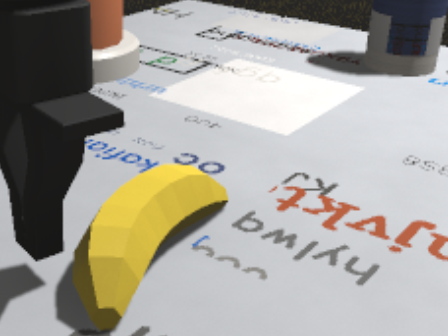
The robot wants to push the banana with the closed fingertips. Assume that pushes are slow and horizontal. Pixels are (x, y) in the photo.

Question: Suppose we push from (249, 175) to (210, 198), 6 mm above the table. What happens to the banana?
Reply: It slides along with almost no turn.

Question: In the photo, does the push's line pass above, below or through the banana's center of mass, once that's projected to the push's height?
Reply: Through it

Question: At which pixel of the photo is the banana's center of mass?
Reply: (144, 224)

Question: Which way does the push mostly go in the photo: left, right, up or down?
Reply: left
